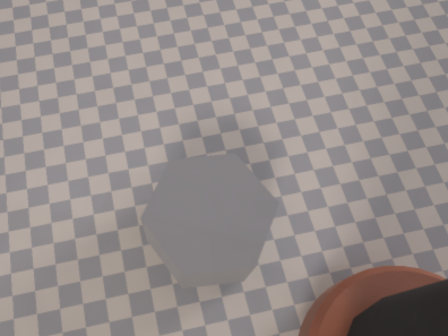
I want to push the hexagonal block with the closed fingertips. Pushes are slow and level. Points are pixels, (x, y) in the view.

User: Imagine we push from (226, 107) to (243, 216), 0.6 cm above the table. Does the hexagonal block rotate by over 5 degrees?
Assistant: Yes
